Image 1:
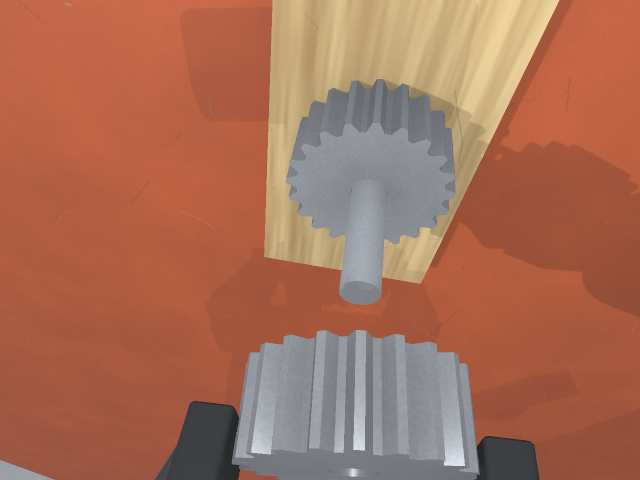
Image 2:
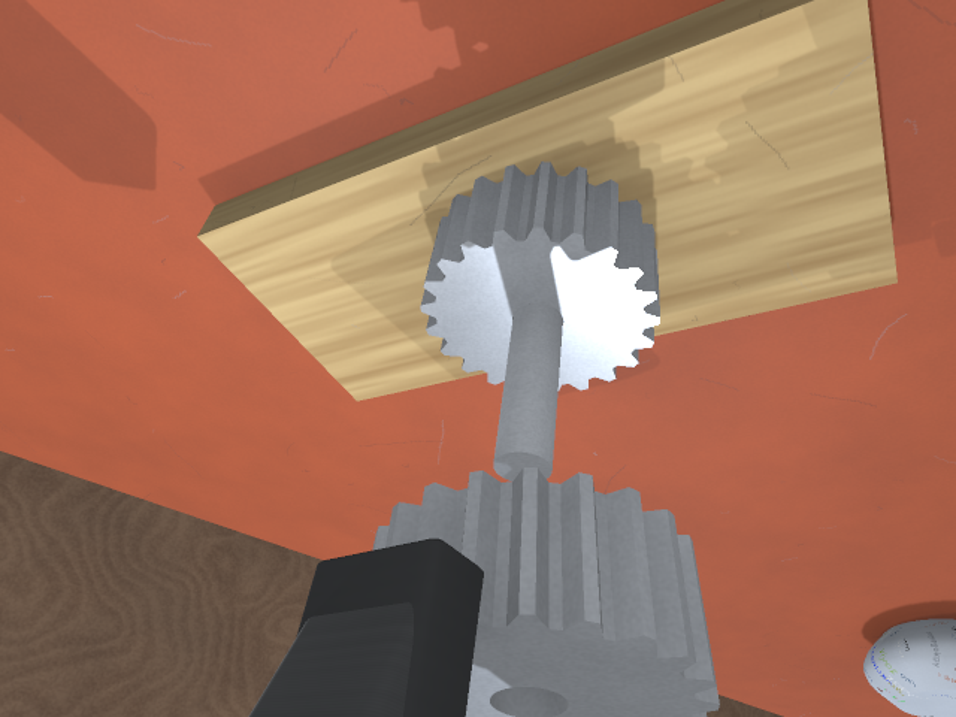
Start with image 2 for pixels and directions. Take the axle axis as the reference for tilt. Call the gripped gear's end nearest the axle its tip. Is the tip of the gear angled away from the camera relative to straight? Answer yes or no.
yes
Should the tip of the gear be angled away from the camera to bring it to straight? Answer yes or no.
no
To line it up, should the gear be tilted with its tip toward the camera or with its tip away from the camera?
Tilt it 7° with its tip toward the camera.
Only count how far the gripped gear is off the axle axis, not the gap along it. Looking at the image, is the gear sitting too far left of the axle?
No
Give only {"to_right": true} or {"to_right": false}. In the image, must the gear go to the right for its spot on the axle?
{"to_right": false}
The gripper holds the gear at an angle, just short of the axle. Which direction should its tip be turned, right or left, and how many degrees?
Right, 3 degrees
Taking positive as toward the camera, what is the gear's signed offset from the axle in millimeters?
+2.9 mm
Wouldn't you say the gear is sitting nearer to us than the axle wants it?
Yes
